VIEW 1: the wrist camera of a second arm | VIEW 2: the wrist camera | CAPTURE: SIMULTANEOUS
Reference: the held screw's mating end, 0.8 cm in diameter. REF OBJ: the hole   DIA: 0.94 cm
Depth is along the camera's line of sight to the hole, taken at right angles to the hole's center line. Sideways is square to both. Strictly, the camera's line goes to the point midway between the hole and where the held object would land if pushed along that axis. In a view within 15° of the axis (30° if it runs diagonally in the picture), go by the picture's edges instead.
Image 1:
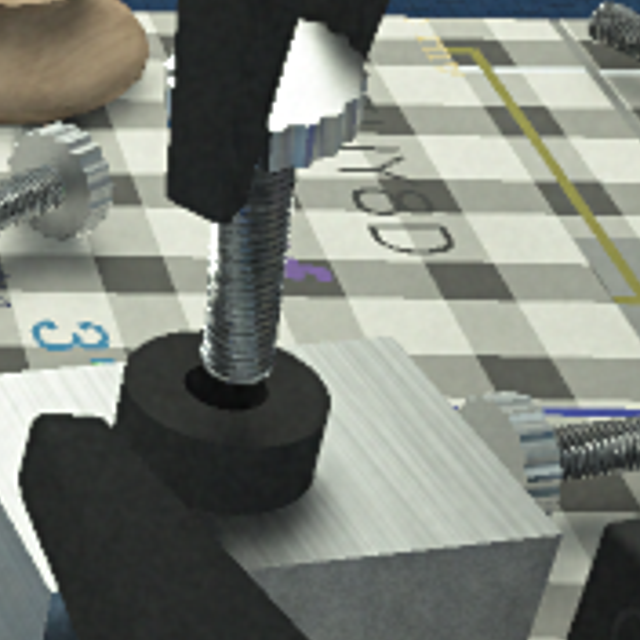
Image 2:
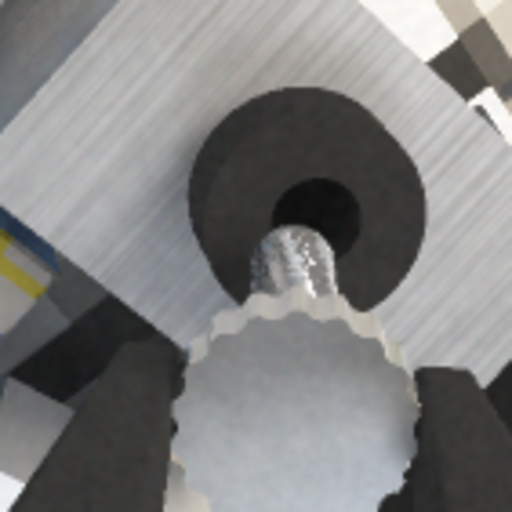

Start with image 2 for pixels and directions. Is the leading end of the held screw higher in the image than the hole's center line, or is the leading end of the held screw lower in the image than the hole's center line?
Lower
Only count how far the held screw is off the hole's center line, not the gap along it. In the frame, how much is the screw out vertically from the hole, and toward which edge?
1.6 mm, toward the bottom edge
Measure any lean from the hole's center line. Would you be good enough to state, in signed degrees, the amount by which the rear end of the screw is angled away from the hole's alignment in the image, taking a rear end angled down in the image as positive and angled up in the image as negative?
-2°
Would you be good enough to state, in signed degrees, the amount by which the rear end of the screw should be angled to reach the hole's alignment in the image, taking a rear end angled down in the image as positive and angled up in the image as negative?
+2°
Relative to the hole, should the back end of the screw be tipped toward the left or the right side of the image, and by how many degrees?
Toward the right side, 12 degrees
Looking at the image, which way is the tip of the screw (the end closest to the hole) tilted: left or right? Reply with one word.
right
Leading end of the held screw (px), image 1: (238, 360)
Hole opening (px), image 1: (226, 386)
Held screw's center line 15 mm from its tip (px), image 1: (247, 258)
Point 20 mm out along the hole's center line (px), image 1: (258, 236)
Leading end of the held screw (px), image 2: (293, 262)
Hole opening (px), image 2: (316, 222)
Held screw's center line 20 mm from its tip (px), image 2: (294, 336)
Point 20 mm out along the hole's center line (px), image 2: (364, 293)
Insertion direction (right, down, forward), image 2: [-0.24, -0.37, 0.90]
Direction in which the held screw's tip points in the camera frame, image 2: [-0.04, -0.35, 0.94]
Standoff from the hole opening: 6.4 mm
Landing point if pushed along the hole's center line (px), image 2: (280, 241)
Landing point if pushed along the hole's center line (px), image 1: (227, 407)
